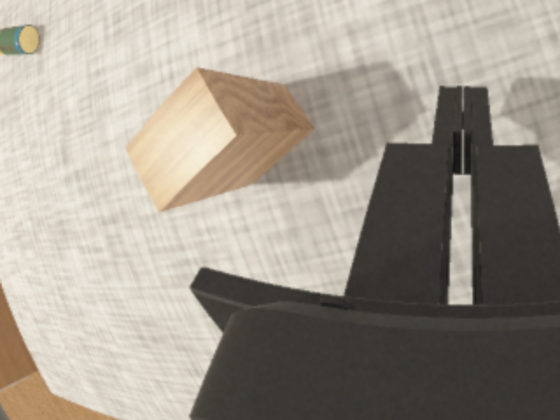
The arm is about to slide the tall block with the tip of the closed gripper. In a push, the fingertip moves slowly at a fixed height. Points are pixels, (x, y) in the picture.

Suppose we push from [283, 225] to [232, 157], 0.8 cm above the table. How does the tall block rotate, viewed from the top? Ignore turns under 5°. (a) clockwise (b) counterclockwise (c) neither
a

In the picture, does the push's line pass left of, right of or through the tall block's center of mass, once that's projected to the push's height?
Left of it

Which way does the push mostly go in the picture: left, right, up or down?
up
